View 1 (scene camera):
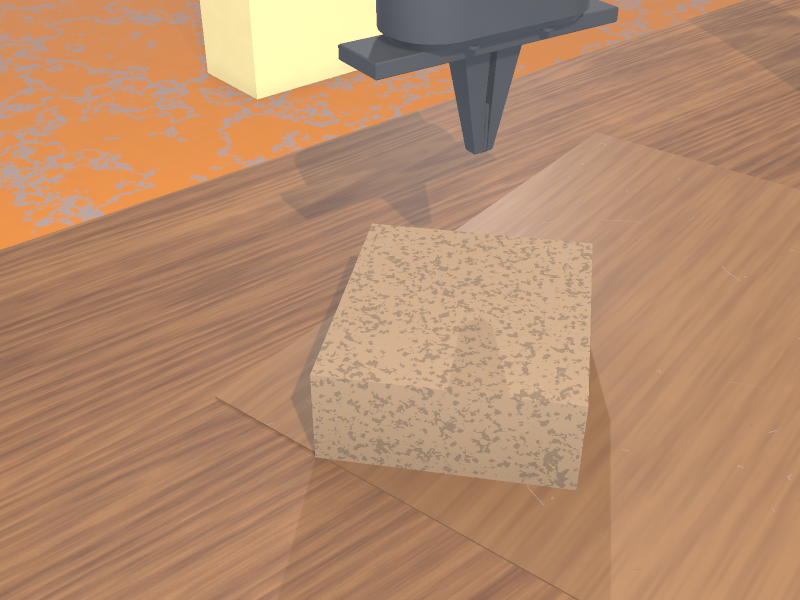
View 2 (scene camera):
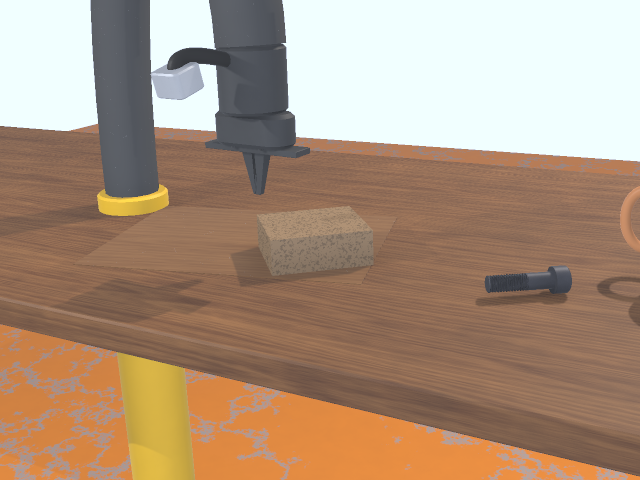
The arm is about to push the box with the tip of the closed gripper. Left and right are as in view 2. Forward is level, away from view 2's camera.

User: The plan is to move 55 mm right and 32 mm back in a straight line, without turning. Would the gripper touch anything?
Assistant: No
